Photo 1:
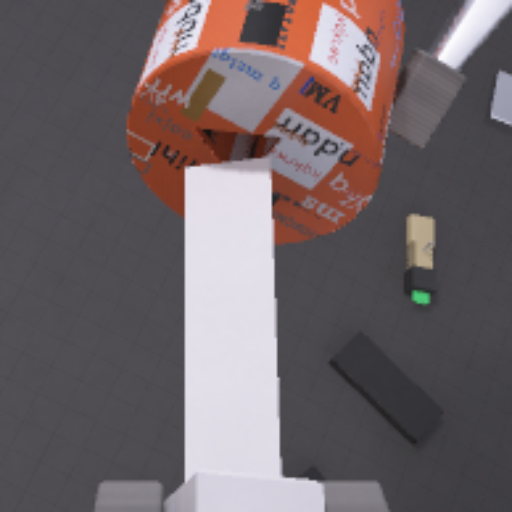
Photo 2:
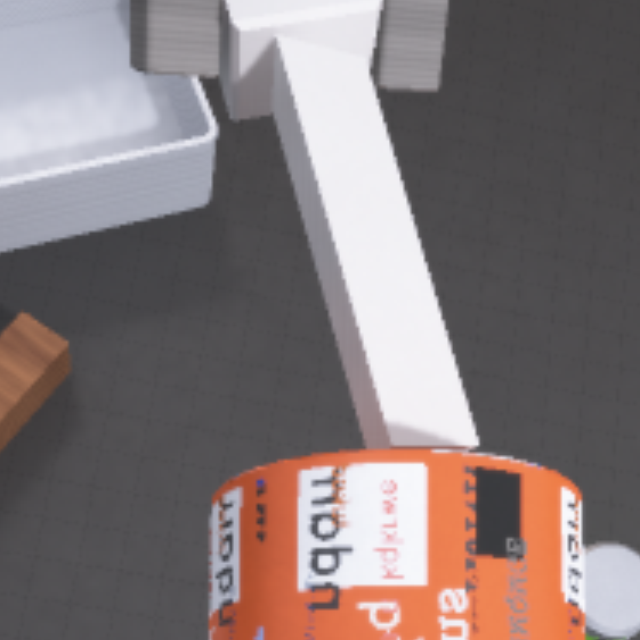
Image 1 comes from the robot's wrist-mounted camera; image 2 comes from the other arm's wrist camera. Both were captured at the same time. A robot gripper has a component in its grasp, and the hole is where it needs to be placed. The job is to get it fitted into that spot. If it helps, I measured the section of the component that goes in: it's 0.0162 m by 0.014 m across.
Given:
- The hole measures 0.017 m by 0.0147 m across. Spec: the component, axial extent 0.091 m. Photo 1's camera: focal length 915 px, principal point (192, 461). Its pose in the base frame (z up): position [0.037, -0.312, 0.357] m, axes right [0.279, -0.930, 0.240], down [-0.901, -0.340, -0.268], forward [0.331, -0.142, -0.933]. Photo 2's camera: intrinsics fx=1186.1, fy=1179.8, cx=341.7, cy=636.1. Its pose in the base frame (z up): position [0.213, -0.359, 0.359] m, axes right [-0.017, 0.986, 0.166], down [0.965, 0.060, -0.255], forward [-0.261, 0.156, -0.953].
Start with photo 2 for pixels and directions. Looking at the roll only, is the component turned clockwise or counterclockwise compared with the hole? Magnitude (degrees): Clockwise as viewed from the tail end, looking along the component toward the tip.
6° counterclockwise

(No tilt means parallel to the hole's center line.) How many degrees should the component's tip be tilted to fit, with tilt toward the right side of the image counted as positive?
-15°

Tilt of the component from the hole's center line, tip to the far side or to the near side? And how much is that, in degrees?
0°
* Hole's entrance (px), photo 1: (238, 152)
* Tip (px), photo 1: (231, 177)
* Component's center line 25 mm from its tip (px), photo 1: (233, 293)
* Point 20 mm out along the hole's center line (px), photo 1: (217, 232)
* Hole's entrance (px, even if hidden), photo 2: (415, 504)
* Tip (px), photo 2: (415, 459)
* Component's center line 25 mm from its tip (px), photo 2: (369, 297)
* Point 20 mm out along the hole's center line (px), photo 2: (413, 367)
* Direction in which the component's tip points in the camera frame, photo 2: [0.25, 0.95, -0.17]
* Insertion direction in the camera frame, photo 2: [0.00, 0.99, -0.16]
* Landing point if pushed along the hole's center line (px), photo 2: (416, 504)
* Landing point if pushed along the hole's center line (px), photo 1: (238, 152)
